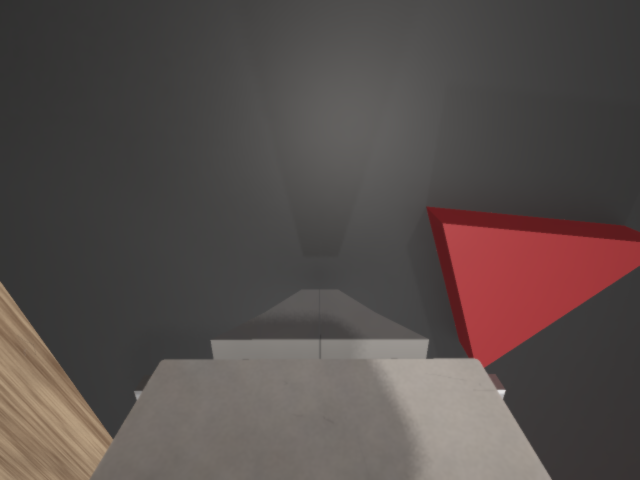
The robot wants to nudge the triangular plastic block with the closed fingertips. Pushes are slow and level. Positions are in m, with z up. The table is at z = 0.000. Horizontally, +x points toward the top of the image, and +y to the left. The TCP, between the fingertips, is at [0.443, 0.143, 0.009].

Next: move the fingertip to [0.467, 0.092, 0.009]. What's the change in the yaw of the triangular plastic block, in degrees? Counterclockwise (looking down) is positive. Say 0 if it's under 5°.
-25

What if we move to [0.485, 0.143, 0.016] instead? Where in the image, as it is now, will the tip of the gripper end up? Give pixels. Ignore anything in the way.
[319, 199]

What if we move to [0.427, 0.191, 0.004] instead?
[203, 329]
